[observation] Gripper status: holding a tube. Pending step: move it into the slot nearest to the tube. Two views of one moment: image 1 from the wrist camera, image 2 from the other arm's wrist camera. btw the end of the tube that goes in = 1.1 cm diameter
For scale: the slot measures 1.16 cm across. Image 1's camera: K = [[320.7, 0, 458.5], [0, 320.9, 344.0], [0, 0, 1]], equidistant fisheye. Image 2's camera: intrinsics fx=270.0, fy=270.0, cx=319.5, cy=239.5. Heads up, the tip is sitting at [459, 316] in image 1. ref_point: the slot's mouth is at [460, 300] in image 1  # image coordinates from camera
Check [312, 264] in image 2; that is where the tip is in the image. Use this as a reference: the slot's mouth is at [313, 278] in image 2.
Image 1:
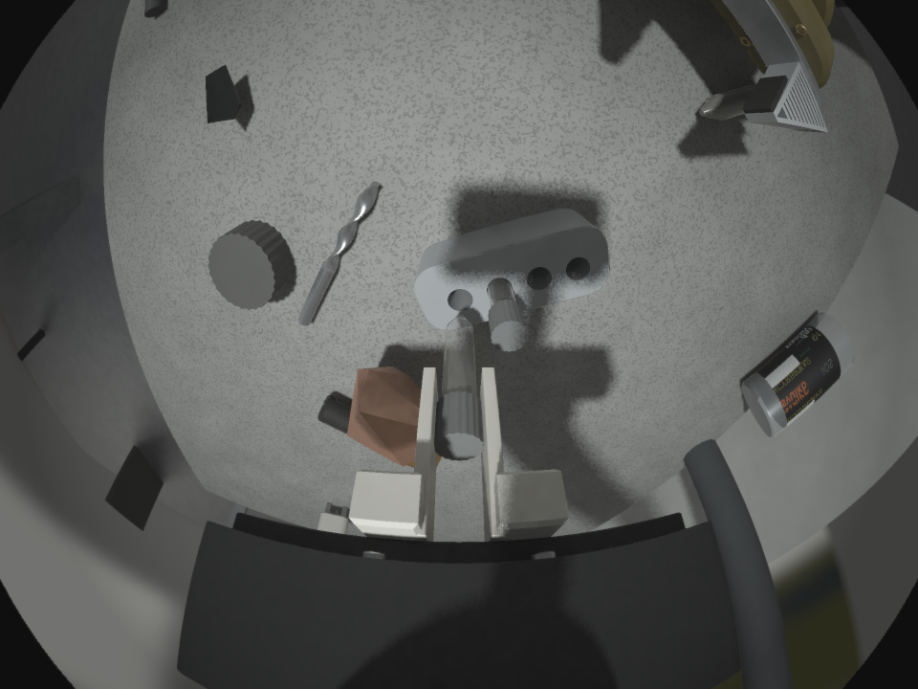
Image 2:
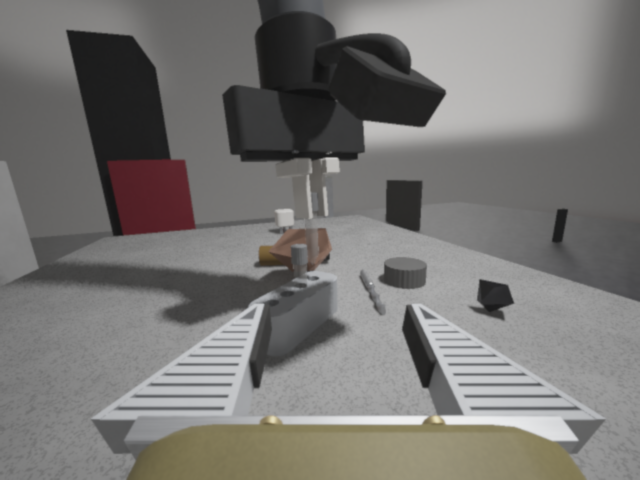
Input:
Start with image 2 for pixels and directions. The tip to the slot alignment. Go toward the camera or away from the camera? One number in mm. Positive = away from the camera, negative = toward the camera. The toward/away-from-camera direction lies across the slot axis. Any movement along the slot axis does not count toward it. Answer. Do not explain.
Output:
-0.2
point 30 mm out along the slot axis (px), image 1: [460, 339]
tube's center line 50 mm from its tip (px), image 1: [459, 408]
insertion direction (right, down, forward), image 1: [0.00, -0.61, 0.79]
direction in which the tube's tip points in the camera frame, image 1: [0.01, -0.61, 0.79]
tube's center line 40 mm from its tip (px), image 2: [311, 221]
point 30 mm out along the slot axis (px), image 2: [311, 247]
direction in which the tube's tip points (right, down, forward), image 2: [0.03, 0.97, 0.24]
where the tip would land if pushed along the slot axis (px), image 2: [313, 278]
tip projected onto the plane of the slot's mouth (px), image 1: [459, 300]
